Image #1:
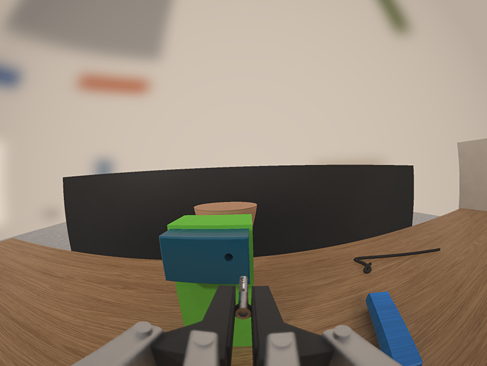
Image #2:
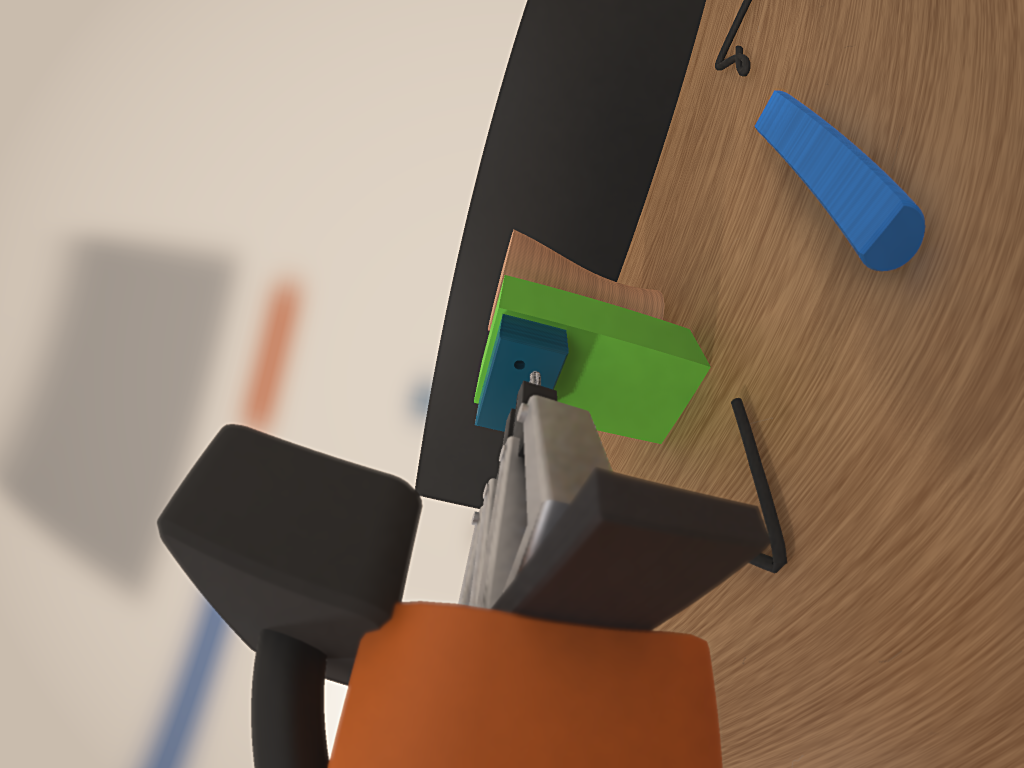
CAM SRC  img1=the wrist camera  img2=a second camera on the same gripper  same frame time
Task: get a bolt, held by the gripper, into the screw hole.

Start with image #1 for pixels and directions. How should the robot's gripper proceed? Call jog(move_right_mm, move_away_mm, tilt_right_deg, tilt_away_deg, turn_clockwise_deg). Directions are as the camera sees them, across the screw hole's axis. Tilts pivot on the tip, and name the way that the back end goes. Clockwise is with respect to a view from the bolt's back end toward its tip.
jog(-9.3, -2.9, -1, 2, 0)
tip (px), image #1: (243, 279)
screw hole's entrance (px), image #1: (228, 257)
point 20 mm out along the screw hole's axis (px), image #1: (224, 274)
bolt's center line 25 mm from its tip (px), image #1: (243, 309)
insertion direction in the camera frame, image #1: [0.03, -0.02, 1.00]
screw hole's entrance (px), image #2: (519, 364)
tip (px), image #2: (535, 375)
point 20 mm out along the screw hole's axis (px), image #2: (517, 395)
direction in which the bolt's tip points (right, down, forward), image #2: [0.08, -0.59, 0.80]
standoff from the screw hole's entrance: 17 mm
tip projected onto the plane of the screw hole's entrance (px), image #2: (535, 351)
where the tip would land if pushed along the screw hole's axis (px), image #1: (244, 264)
